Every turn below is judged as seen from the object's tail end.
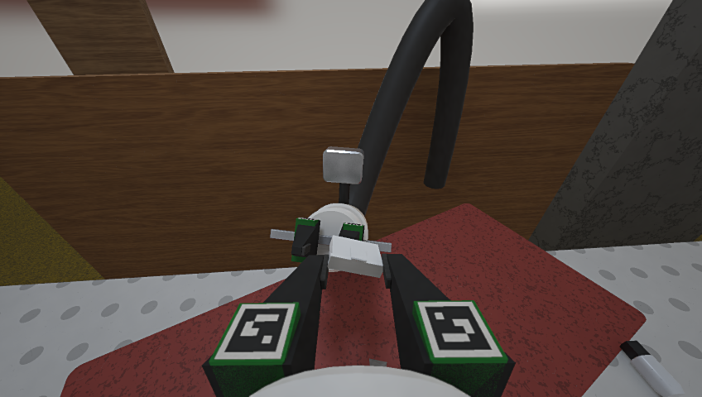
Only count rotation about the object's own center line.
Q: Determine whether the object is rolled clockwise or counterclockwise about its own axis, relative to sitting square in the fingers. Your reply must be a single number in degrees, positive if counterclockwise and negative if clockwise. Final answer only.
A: -17.9
